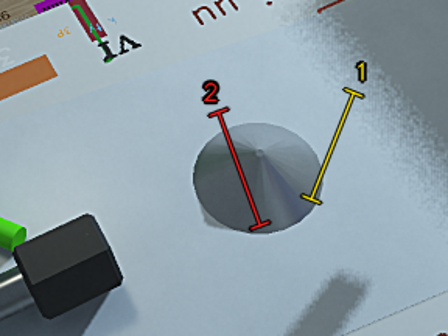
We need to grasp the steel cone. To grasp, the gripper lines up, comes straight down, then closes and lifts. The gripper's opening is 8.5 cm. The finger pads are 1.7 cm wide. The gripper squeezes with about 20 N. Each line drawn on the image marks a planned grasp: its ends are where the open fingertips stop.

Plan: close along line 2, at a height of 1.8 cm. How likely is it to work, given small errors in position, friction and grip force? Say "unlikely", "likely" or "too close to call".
unlikely
